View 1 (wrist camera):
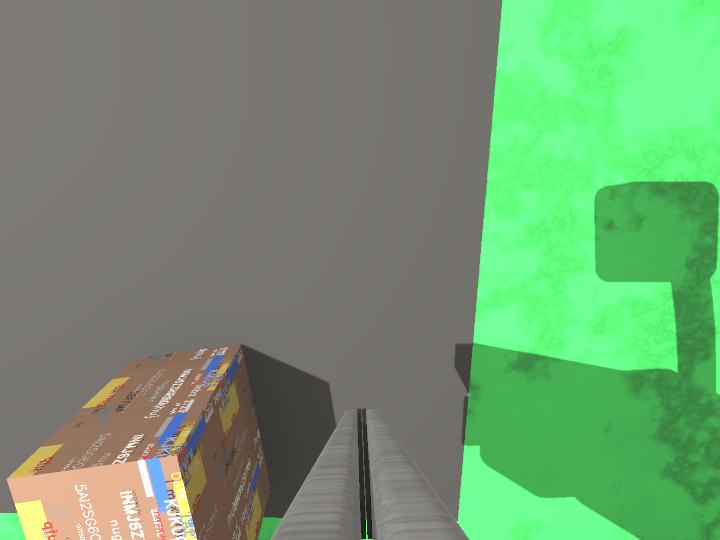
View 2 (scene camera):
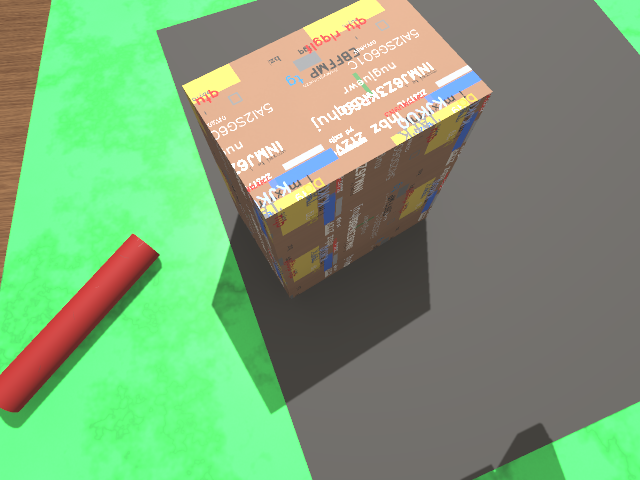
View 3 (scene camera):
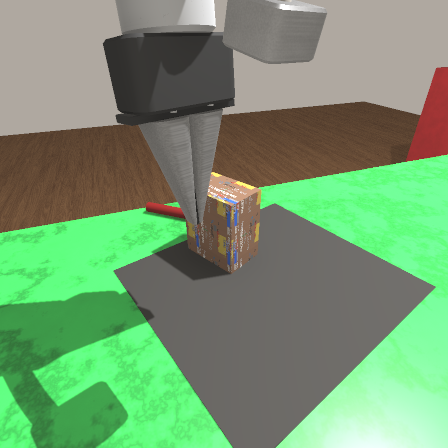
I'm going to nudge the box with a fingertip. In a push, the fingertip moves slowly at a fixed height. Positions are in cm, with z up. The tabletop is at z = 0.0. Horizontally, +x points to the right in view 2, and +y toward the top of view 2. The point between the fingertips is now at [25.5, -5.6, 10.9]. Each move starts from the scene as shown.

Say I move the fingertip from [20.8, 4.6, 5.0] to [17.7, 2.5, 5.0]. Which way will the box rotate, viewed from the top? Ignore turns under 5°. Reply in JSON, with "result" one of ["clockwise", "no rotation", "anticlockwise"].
{"result": "anticlockwise"}

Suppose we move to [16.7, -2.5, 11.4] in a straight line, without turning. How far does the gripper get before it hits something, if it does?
All the way
